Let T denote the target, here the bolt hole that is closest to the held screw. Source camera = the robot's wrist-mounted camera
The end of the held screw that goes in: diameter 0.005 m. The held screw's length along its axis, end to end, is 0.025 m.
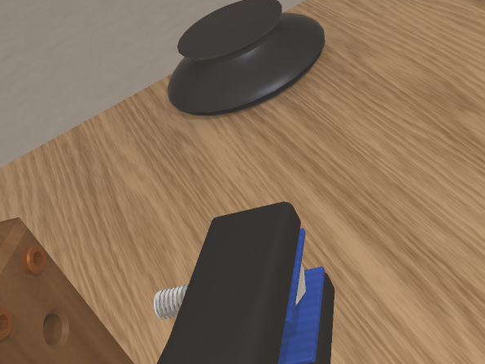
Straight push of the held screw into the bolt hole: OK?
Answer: Yes. It's lined up and straight, so push it straight in.
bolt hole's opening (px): (56, 328)
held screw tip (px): (160, 305)
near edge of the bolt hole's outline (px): (46, 330)
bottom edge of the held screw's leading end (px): (162, 319)
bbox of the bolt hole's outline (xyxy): [46, 312, 66, 344]
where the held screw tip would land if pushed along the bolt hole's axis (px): (56, 327)
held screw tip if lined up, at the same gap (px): (161, 305)
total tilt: 0.0°
